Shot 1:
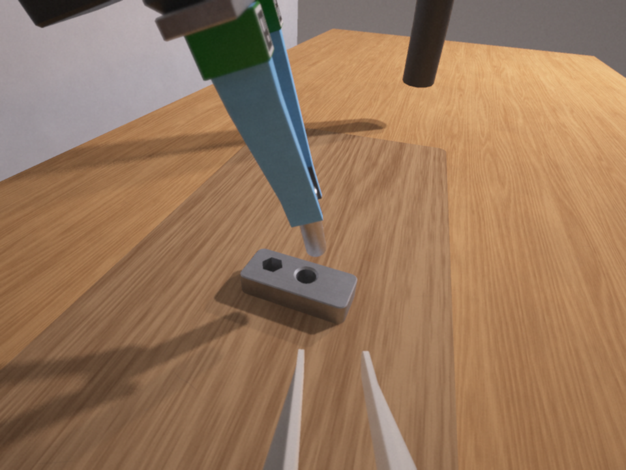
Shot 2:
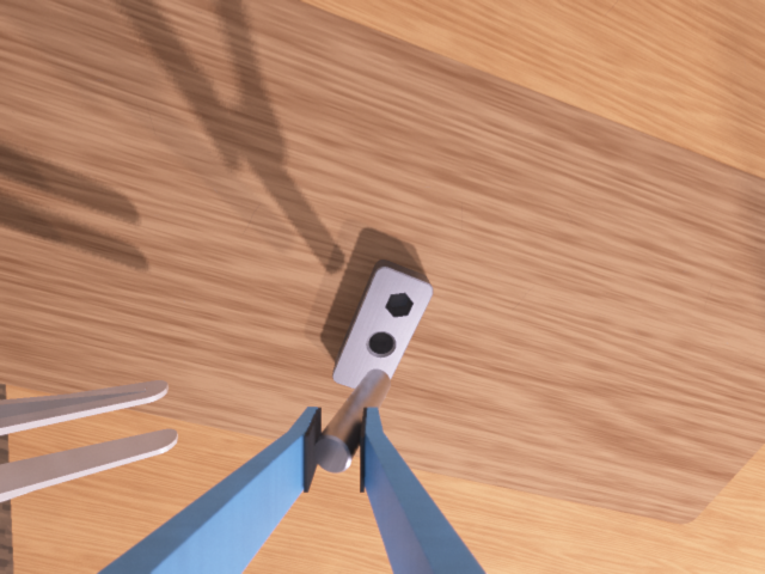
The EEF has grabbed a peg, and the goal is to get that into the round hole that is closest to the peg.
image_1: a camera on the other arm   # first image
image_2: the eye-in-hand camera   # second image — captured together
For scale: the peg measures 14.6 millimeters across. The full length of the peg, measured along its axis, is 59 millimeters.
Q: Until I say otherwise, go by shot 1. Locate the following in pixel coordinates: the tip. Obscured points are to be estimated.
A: (316, 248)
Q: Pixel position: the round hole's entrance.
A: (306, 274)
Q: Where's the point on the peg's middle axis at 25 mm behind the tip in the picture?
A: (311, 227)
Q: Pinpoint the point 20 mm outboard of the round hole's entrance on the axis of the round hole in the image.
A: (307, 254)
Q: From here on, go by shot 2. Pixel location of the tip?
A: (378, 381)
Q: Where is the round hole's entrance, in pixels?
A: (381, 344)
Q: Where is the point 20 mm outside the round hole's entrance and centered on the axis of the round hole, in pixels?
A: (381, 363)
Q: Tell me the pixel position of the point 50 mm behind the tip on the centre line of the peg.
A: (340, 439)
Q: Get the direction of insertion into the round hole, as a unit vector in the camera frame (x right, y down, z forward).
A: [-0.02, -0.33, 0.94]
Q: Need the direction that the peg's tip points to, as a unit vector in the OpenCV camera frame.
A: [0.27, -0.14, 0.95]
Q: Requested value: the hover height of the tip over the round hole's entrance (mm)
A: 27.7 mm
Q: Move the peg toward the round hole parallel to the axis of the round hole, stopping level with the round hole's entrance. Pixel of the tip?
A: (377, 353)
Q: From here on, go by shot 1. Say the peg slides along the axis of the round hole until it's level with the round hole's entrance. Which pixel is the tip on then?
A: (314, 277)
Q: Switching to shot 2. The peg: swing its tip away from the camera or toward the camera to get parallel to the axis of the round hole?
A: Toward
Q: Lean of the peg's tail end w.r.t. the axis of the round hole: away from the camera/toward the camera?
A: Toward
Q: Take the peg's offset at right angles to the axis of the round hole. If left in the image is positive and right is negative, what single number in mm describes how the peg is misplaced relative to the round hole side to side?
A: +2.4 mm
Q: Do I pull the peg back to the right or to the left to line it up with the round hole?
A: right
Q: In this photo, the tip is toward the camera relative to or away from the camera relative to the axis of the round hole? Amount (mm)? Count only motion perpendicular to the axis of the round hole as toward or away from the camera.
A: Away, 6.0 mm
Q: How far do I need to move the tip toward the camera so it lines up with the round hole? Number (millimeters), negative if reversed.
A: 6.0
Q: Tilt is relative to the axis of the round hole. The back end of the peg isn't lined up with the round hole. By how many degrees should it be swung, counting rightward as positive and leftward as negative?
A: +17°
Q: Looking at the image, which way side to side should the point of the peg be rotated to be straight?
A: Left
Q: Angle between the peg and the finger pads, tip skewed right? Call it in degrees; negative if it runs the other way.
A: 16
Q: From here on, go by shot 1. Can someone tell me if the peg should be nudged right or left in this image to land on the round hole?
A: It should be nudged left.
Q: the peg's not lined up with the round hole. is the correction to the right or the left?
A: to the left
